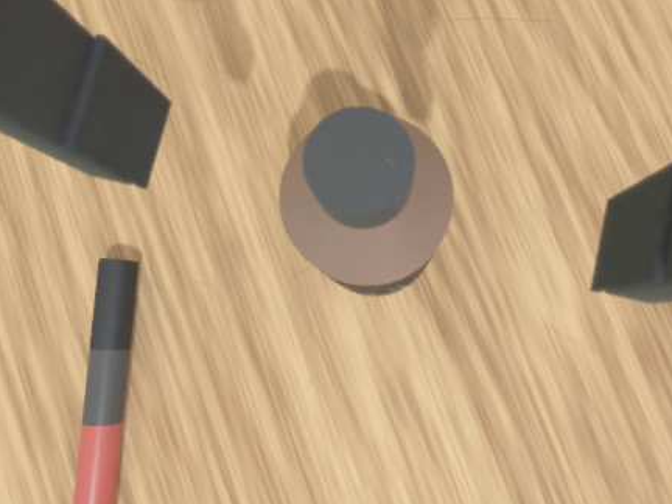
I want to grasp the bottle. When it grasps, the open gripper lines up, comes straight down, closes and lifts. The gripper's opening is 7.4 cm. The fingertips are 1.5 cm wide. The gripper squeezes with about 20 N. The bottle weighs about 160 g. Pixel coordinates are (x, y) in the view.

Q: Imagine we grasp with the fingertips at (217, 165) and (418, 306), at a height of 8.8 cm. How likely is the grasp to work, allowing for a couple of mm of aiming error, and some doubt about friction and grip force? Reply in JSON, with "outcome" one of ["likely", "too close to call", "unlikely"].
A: {"outcome": "unlikely"}
